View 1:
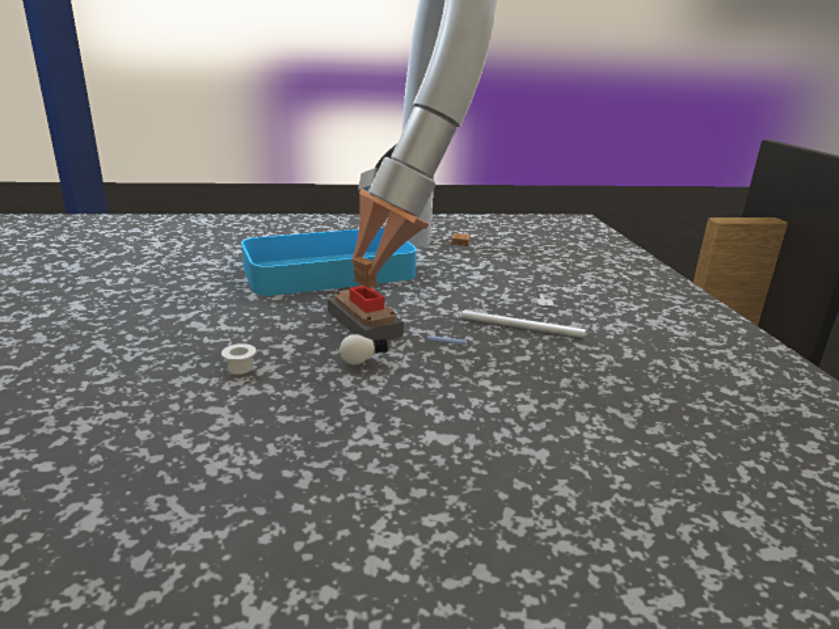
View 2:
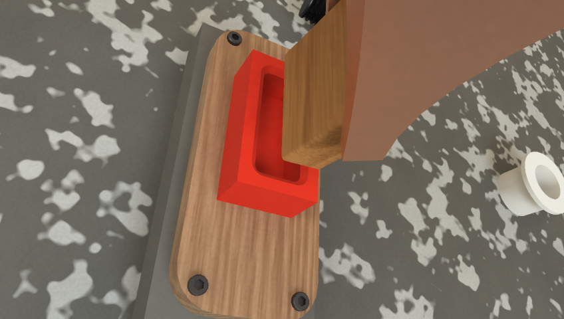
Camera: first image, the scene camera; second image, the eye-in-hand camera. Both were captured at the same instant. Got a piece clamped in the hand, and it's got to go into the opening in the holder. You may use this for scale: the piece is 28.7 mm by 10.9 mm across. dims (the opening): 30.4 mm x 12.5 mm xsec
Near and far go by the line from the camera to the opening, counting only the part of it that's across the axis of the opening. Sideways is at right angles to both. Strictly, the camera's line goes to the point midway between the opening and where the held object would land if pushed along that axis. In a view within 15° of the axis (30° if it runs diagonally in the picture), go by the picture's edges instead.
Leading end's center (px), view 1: (365, 283)
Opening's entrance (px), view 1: (366, 292)
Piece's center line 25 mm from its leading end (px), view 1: (363, 261)
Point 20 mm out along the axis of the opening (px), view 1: (366, 274)
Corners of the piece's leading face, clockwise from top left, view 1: (355, 281), (363, 279), (376, 286), (368, 288)
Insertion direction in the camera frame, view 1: [-0.04, 0.91, 0.41]
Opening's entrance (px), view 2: (283, 122)
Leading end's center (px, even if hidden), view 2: (301, 110)
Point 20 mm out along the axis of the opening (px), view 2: (325, 81)
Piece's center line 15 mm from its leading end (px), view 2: (340, 81)
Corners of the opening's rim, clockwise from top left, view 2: (266, 68), (306, 83), (302, 181), (256, 168)
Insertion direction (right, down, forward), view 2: [-0.46, 0.39, 0.80]
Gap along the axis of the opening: 9.3 mm
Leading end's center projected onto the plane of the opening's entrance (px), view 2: (283, 127)
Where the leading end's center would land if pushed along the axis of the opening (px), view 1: (365, 292)
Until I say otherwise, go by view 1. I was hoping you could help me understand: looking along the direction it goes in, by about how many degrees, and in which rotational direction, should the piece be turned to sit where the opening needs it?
4° clockwise
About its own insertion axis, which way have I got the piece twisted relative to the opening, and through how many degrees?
Counterclockwise, through 4 degrees.
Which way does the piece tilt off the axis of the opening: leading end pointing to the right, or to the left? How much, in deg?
Right, 5°
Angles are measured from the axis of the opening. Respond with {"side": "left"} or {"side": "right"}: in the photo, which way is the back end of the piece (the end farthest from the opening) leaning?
{"side": "left"}
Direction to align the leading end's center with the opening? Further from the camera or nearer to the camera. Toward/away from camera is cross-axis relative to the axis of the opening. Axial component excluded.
Nearer
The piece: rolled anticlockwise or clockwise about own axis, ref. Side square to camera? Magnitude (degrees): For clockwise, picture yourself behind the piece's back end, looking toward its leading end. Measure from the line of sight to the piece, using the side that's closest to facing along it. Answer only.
Anticlockwise, 29°
